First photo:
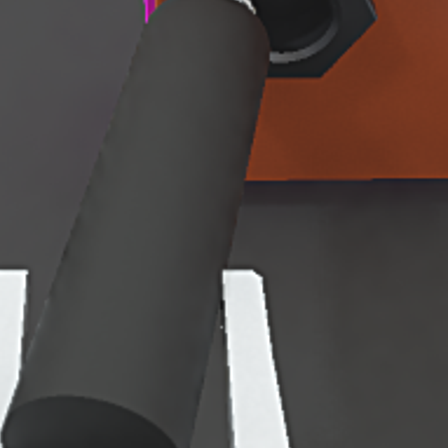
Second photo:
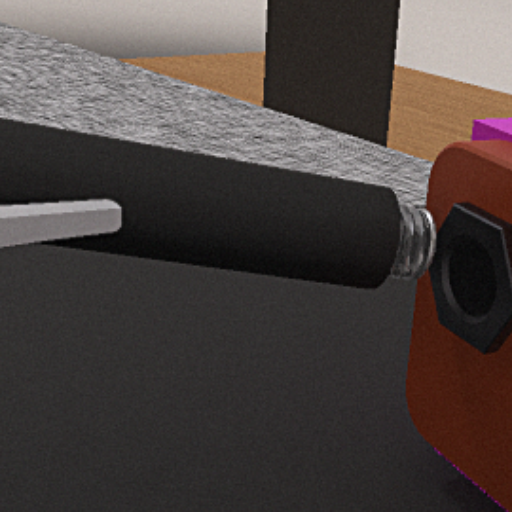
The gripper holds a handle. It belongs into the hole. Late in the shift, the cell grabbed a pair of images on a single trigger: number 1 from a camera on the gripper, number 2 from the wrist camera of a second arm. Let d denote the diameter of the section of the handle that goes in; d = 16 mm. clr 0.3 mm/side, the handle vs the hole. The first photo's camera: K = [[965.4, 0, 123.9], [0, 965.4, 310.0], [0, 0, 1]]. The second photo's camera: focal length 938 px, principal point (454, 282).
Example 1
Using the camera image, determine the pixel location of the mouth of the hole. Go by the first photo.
(287, 21)

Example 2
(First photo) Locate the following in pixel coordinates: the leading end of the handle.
(212, 21)

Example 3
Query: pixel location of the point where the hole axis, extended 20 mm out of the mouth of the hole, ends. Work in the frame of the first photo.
(299, 101)

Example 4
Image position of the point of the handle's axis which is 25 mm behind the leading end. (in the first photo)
(190, 100)

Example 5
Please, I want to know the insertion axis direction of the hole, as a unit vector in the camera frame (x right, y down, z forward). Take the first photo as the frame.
[0.00, -0.84, 0.55]

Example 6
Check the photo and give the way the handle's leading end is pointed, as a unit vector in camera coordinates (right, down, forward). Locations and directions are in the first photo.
[0.20, -0.70, 0.69]

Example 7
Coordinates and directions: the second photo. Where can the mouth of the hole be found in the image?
(467, 278)

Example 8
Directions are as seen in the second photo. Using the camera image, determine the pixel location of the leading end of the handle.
(420, 244)

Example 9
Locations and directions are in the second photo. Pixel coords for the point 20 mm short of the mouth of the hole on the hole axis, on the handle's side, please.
(387, 292)

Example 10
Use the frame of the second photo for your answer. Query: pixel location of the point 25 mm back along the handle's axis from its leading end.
(311, 227)

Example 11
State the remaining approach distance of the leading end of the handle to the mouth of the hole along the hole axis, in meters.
0.003 m

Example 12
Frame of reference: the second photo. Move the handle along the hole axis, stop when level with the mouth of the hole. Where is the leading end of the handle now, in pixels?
(431, 243)

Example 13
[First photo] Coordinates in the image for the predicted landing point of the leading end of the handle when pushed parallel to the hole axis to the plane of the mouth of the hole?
(212, 9)

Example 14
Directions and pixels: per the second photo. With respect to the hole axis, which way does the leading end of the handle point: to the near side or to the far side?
near side

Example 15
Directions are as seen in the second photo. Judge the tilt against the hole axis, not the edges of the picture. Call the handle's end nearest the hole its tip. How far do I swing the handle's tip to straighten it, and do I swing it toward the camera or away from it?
6°, away from the camera

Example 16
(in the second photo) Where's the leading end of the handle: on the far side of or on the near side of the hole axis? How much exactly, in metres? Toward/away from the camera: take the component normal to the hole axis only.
0.011 m to the far side

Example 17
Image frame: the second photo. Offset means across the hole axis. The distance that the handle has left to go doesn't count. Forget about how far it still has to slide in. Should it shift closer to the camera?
Yes

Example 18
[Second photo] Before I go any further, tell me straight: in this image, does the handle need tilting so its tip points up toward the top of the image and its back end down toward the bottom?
Yes
